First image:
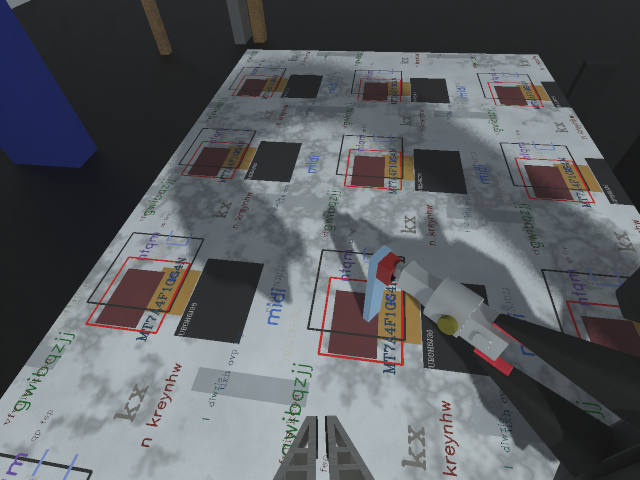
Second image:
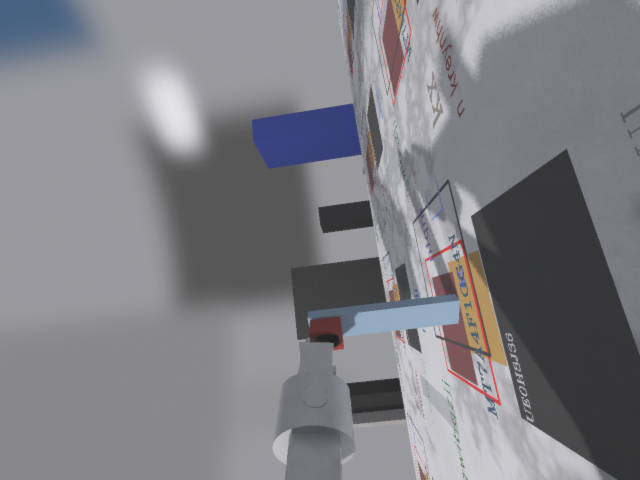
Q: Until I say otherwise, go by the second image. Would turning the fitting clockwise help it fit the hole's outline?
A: No.
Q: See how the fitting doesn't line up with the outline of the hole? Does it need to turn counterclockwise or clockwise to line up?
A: counterclockwise
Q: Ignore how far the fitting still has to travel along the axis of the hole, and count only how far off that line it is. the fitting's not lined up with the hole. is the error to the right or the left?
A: to the left
